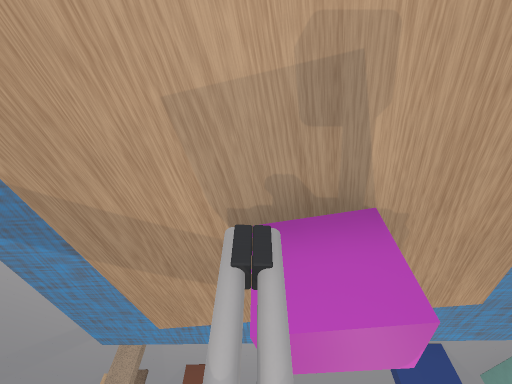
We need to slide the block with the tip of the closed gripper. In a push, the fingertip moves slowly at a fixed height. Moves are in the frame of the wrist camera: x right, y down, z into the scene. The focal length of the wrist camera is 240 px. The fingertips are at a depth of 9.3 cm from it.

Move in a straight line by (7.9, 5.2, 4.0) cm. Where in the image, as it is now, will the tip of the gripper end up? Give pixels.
(396, 317)

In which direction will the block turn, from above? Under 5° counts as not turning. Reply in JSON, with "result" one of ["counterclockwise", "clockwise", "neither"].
{"result": "clockwise"}

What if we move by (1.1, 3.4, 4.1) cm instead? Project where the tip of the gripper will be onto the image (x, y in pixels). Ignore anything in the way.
(273, 285)

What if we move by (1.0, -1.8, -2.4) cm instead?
(287, 190)
